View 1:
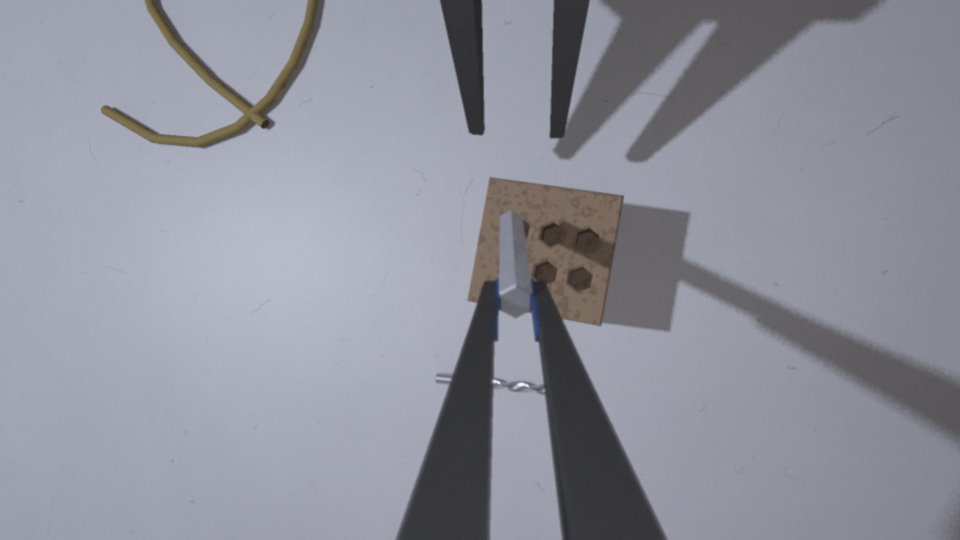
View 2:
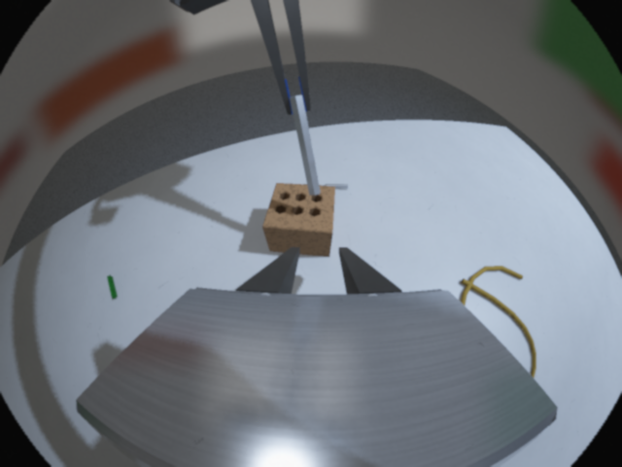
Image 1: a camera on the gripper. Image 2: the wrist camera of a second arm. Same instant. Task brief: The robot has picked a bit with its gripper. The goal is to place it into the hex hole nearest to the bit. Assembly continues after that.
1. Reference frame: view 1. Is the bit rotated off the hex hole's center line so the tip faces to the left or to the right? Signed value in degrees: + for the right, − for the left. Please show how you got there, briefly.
Tip at (510, 221)
50 mm back along its center line: (513, 269)
If it were straight, that would be at (485, 196)
The difference has a component of 25.1 px to the right
At about 3.45 px/mm, that's 25.1 / 3.45 = 7.3 mm
Its back end leans asin(7.3 / 50) = 8° that way, so its tip points to the left
Answer: -8
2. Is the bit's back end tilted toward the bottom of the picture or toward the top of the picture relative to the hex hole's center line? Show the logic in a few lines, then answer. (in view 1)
Tip at (510, 221)
50 mm back along its center line: (513, 269)
If it were straight, that would be at (485, 196)
The difference has a component of 71.9 px toward the bottom of the picture
At about 3.48 px/mm, that's 71.9 / 3.48 = 20.7 mm
Its back end leans asin(20.7 / 50) = 24° that way, so its tip points toward the top of the picture
Answer: Down
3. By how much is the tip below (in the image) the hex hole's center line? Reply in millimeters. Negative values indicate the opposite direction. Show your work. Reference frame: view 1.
Tip at (510, 221), hex hole at (518, 229)
Gap along the axis ≈ 20.1 mm
Pushed straight in, it lands at (517, 228)
Its miss has a component of 0.2 px toward the top of the picture
Scale that way ≈ 2.41 px/mm
Offset = 0.2 / 2.41 = 0.1 mm
Answer: -0.1
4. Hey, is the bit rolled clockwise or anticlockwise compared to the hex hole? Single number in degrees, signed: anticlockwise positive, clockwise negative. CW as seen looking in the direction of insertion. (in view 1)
8
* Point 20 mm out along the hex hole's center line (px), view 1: (511, 222)
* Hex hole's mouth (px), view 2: (314, 211)
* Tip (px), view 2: (314, 193)
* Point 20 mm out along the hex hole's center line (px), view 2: (314, 193)
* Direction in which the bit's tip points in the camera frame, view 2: [0.18, 0.85, 0.50]
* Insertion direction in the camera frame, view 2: [0.00, 0.58, 0.81]
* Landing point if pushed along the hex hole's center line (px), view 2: (314, 211)
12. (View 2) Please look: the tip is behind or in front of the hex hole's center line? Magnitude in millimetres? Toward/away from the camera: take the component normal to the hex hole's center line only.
0.1 mm in front
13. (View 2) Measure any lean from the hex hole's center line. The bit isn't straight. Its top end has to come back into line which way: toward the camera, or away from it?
toward
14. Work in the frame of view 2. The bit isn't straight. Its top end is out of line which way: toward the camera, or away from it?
away
